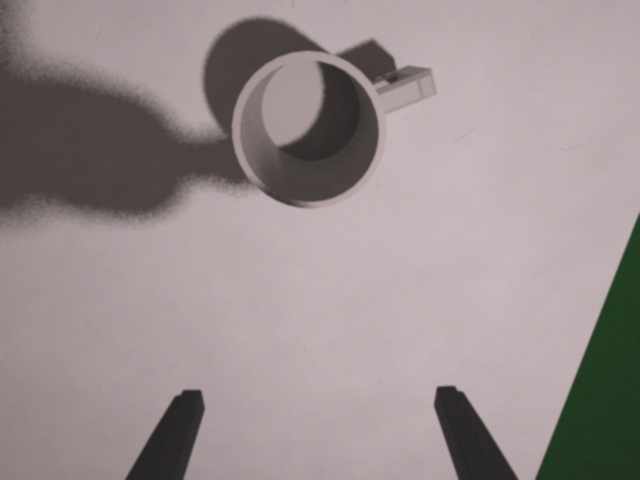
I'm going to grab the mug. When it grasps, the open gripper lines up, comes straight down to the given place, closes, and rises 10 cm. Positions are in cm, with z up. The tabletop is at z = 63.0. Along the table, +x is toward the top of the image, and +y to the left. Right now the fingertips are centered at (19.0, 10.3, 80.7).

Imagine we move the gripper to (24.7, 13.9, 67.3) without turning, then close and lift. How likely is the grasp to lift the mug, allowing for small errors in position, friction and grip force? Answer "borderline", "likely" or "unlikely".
likely

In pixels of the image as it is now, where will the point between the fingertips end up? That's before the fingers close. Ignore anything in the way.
(253, 130)
